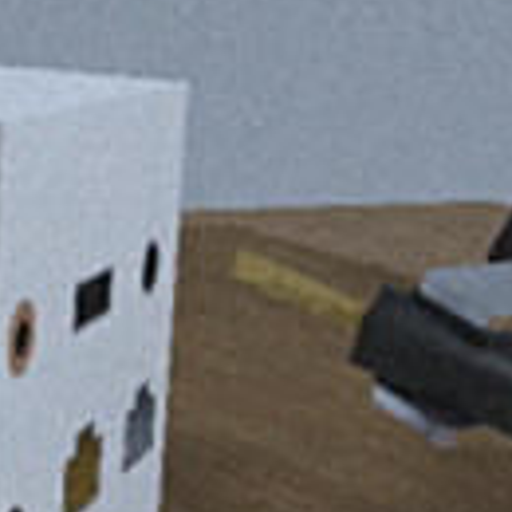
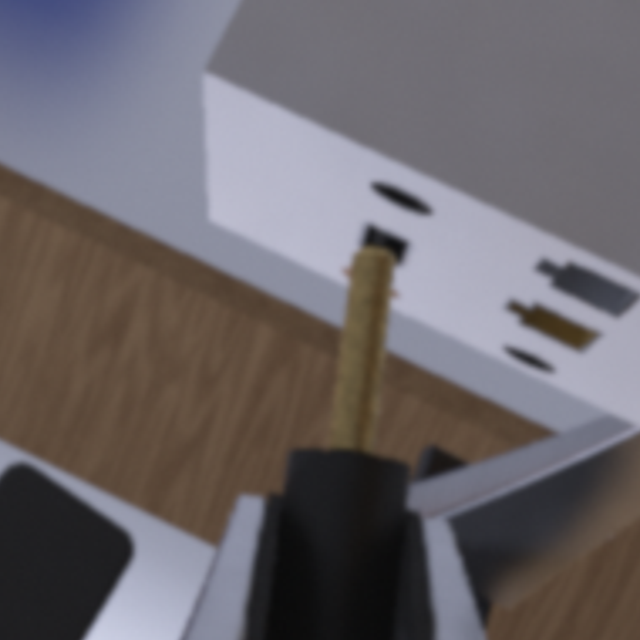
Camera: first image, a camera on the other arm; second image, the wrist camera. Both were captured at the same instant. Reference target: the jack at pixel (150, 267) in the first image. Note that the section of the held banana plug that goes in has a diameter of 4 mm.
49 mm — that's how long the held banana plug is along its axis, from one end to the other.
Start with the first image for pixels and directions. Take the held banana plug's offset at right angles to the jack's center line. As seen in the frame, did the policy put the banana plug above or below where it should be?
Above
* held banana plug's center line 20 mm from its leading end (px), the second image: (346, 483)
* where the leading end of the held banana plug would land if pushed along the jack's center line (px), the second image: (411, 172)
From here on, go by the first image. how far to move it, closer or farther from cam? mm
closer, 10.2 mm
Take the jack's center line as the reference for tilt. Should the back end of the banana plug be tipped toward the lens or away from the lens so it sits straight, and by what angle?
Toward the lens, 4°
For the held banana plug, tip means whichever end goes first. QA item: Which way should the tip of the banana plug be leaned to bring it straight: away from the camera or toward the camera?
The tip should be leaned 4° away from the camera.
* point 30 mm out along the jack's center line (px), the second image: (264, 495)
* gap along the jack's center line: 0.0080 m
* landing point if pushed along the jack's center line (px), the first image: (174, 254)
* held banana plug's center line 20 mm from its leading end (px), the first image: (381, 329)
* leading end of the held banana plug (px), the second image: (374, 251)
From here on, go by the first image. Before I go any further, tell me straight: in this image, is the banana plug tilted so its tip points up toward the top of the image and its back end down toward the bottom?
Yes
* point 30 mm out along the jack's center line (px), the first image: (397, 297)
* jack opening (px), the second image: (401, 198)
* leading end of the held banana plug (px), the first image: (235, 262)
